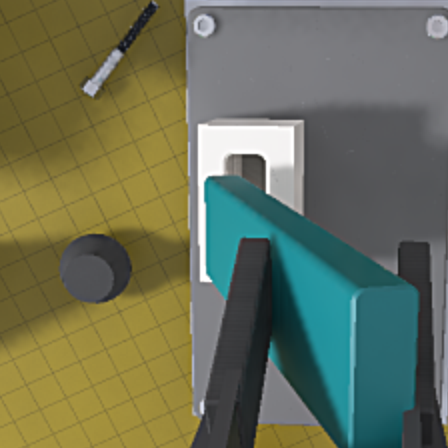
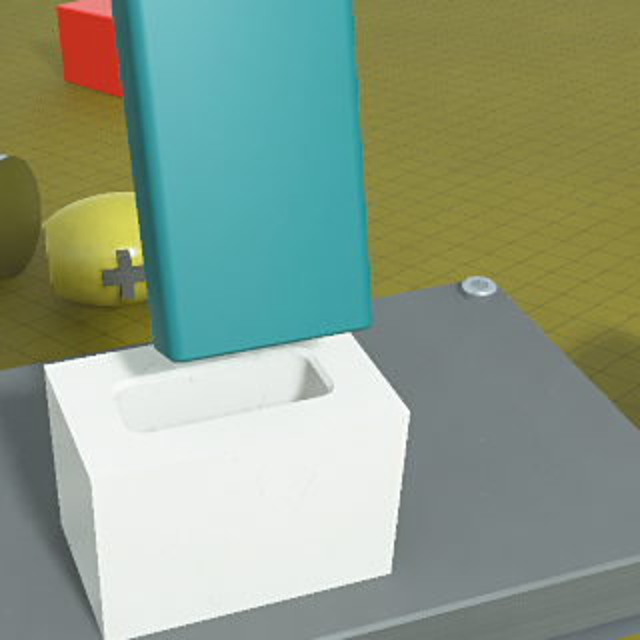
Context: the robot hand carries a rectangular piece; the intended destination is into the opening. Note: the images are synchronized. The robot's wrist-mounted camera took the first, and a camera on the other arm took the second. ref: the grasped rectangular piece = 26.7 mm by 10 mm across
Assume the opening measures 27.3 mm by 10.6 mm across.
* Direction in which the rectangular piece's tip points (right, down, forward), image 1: [-0.28, -0.22, 0.93]
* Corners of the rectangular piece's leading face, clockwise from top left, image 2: (155, 349), (344, 315), (372, 328), (175, 364)
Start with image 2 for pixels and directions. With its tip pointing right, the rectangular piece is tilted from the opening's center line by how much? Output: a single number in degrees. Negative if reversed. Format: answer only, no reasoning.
6
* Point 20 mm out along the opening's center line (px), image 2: (222, 254)
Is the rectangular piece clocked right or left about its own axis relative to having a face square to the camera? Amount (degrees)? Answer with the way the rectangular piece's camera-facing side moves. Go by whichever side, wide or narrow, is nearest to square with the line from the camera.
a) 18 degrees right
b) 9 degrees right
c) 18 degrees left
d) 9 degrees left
a
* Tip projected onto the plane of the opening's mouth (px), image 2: (262, 400)
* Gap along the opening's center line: 10 mm
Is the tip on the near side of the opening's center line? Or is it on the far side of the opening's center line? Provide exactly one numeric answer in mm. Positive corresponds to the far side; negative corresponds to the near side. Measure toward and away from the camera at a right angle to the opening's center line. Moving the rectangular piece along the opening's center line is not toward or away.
-3
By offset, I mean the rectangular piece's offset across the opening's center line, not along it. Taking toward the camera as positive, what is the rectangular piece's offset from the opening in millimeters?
3 mm
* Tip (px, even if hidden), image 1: (223, 226)
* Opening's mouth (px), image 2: (222, 388)
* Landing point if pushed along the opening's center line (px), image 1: (230, 220)
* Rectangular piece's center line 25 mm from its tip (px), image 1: (244, 246)
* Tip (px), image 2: (263, 338)
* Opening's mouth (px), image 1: (246, 205)
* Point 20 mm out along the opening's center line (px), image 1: (233, 218)
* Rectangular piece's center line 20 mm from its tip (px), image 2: (248, 176)
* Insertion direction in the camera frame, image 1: [0.08, -0.21, 0.98]
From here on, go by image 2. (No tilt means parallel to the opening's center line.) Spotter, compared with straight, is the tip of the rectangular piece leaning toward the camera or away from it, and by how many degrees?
Toward the camera, 20°
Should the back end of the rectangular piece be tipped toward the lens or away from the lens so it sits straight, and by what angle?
Toward the lens, 20°
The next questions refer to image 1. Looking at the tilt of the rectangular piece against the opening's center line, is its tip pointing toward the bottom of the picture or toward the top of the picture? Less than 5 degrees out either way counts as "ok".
ok
